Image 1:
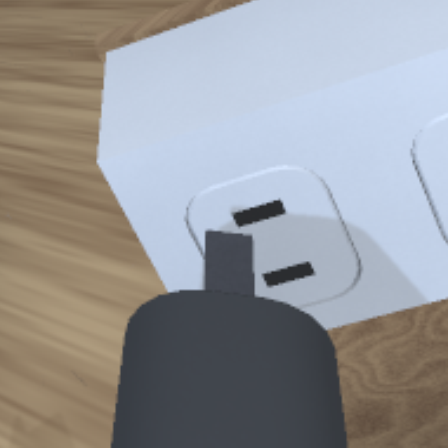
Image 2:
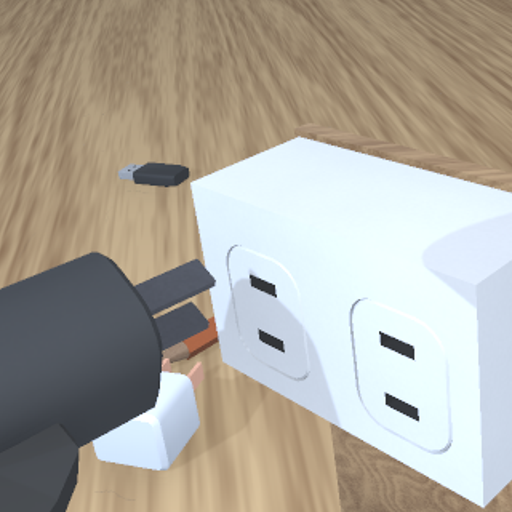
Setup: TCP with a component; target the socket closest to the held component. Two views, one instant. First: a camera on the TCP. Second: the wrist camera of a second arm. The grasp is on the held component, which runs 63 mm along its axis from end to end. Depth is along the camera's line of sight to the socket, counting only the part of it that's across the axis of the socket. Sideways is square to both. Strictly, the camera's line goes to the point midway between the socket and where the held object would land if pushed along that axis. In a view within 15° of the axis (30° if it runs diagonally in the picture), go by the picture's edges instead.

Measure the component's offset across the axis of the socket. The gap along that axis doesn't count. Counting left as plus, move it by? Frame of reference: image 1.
-7.4 mm
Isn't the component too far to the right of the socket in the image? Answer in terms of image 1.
No
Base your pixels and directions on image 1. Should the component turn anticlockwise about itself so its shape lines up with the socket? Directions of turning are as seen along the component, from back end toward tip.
Yes
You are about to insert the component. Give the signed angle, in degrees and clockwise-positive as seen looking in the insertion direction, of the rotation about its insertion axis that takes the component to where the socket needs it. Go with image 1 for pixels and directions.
-26°
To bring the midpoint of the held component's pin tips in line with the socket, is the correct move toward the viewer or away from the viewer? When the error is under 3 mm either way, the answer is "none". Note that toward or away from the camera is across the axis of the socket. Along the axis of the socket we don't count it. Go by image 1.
Away
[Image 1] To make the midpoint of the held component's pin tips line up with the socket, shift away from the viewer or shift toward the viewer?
Away
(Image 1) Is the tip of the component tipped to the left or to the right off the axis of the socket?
Right
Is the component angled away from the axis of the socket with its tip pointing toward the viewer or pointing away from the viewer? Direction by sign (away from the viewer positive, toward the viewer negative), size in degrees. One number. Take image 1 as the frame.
-1
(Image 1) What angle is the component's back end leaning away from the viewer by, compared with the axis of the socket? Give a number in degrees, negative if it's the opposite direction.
1
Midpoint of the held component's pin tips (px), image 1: [225, 268]
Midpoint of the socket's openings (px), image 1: [274, 244]
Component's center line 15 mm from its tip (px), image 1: [225, 363]
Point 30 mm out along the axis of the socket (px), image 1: [306, 431]
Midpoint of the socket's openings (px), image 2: [267, 313]
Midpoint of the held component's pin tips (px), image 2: [204, 293]
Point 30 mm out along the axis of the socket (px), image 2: [137, 390]
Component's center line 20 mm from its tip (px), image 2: [107, 338]
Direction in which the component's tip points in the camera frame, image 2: [0.74, -0.33, 0.59]
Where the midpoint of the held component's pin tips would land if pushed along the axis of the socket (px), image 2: [243, 272]
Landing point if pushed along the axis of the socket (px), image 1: [220, 219]
